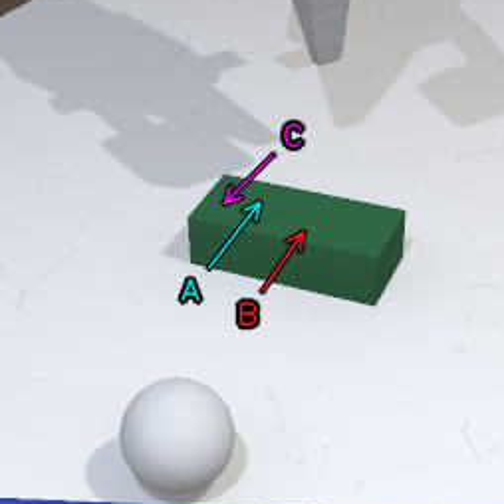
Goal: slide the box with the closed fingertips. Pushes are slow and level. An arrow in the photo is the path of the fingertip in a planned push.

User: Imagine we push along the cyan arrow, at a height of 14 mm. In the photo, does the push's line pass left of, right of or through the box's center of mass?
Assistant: Left of it

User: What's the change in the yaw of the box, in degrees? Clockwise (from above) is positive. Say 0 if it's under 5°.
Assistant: 47
